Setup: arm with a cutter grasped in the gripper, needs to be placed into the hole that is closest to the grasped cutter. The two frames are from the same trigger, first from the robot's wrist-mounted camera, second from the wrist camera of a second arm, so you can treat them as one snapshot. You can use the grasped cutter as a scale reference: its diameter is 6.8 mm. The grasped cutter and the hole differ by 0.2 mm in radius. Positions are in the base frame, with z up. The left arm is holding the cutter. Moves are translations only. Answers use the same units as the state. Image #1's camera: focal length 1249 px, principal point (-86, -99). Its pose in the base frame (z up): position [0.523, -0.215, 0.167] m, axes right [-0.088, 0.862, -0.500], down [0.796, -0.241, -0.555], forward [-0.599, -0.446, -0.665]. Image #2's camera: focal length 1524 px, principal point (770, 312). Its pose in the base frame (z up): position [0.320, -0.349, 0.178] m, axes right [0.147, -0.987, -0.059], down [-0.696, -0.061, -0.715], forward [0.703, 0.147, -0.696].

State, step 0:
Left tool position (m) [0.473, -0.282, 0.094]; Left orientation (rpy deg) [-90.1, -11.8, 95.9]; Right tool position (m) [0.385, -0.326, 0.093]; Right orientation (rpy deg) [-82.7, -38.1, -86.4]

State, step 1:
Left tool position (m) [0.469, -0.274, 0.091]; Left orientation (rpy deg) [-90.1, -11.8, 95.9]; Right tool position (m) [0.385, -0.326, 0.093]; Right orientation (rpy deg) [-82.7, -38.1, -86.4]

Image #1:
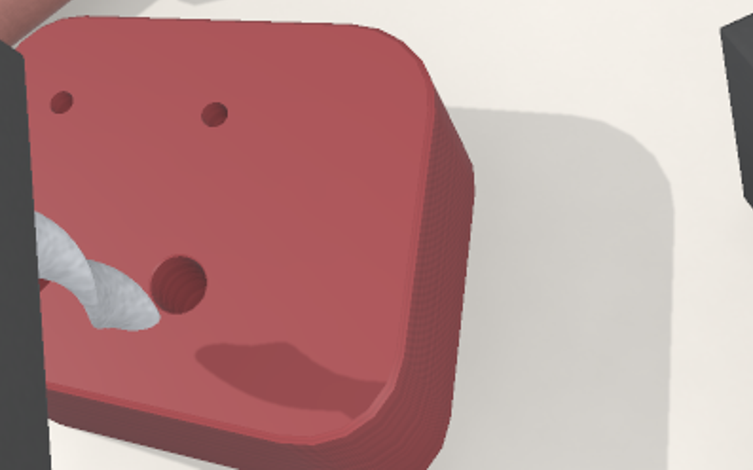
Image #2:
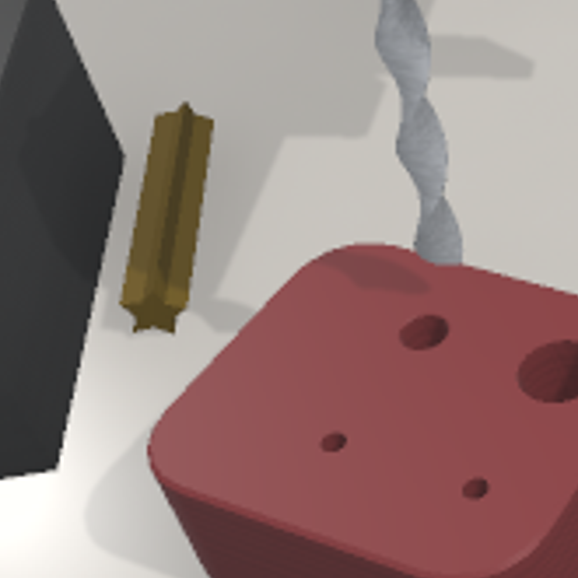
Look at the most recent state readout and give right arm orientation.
[-82.7, -38.1, -86.4]
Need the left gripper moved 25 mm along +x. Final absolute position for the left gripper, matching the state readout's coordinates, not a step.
[0.494, -0.274, 0.091]
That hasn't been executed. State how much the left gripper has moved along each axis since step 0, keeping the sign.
[-0.004, 0.008, -0.003]
